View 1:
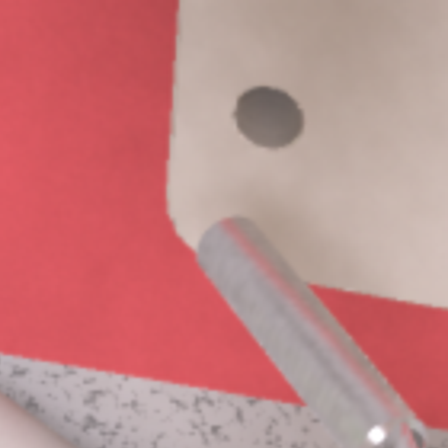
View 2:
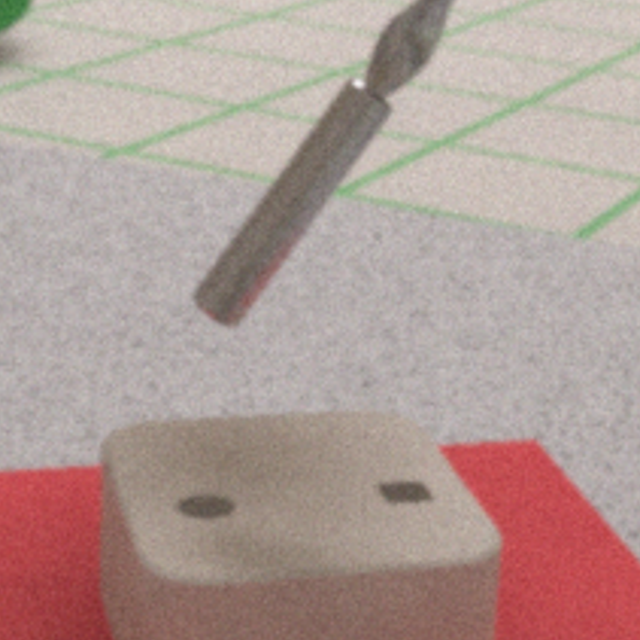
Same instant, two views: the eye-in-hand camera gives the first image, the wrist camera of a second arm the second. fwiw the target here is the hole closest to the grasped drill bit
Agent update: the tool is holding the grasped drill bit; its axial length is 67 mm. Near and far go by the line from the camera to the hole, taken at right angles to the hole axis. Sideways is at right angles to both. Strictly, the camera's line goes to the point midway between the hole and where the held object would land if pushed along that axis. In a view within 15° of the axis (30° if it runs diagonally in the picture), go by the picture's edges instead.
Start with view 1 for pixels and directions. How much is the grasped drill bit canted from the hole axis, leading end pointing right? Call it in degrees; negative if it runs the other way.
-33

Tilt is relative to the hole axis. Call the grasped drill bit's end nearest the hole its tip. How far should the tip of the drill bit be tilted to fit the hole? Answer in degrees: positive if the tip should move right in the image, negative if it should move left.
+33°

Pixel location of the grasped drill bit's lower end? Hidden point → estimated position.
[226, 243]

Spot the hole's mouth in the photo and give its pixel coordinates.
[268, 119]

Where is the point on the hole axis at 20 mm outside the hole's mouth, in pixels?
[232, 225]

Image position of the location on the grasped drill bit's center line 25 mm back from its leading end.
[362, 413]

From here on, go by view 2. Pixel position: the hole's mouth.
[205, 505]

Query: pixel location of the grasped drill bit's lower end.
[212, 314]

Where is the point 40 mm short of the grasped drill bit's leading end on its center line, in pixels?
[426, 17]

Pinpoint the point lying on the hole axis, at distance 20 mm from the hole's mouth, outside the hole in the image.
[211, 340]

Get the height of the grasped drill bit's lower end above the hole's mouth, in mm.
23 mm

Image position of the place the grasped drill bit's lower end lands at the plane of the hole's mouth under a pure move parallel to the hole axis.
[205, 505]

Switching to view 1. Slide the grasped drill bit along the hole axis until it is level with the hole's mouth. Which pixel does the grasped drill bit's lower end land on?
[268, 119]
